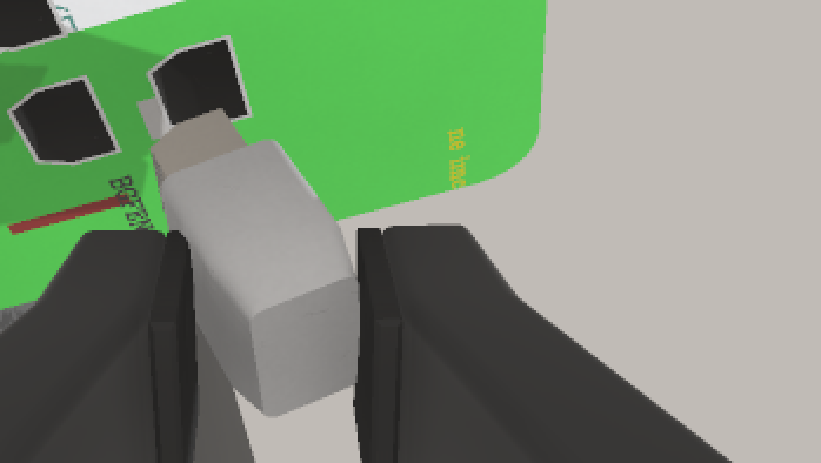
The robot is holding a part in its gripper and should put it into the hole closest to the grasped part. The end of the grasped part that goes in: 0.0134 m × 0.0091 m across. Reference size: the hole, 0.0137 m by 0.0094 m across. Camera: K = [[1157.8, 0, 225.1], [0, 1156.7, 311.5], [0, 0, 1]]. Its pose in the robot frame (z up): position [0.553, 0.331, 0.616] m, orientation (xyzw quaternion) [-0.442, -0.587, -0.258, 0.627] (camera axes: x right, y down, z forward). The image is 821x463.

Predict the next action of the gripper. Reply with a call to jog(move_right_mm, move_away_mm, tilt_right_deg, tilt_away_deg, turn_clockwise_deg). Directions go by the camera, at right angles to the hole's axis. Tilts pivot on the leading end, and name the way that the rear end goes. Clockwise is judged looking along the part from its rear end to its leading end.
jog(2.8, -2.3, -14, 12, -8)

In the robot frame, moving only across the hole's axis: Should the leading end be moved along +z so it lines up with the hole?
Yes

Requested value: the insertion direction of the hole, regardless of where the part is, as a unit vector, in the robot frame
[-1.00, 0.00, 0.00]

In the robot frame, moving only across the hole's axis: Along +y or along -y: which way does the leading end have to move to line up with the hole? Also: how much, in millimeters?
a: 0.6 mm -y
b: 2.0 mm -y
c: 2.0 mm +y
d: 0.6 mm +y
b

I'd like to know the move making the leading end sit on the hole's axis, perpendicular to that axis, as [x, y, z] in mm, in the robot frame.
[0.0, -2.0, 2.9]

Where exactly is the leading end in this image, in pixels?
(191, 165)

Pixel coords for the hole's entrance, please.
(199, 88)

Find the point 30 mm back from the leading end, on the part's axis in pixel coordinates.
(300, 336)

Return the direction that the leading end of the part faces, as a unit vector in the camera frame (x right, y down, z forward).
[-0.38, -0.65, 0.65]

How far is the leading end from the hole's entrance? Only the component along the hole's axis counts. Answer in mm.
9.2 mm

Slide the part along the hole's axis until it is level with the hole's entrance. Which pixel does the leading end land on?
(179, 106)

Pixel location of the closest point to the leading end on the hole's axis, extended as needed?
(212, 148)
